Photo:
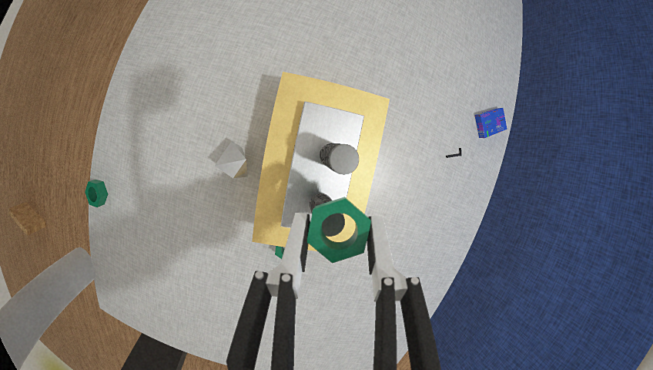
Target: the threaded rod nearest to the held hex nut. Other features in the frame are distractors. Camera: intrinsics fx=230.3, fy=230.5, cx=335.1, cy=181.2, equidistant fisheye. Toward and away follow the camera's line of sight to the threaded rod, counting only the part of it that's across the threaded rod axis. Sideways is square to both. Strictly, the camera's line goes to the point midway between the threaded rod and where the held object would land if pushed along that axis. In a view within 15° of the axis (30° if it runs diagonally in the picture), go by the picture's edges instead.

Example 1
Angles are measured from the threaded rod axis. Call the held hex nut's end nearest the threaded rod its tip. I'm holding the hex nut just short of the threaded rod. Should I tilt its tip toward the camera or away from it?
Toward the camera.
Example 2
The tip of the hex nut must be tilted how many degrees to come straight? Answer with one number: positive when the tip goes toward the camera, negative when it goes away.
+14°
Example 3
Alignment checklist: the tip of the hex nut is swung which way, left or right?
right
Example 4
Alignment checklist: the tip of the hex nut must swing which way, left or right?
left
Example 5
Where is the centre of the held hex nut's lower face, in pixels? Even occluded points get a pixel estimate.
[338, 225]
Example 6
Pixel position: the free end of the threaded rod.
[330, 223]
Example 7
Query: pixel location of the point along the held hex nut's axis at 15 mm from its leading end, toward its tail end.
[338, 230]
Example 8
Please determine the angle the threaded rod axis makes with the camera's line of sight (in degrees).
23 degrees
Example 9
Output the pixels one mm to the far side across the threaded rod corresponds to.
1.2
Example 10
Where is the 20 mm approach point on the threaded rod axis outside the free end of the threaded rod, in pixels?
[336, 233]
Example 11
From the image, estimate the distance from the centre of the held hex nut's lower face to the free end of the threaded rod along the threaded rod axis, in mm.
10.5 mm
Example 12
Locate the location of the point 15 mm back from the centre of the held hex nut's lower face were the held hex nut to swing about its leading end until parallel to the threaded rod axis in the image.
[343, 233]
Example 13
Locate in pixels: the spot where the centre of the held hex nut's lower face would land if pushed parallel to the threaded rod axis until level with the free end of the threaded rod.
[335, 221]
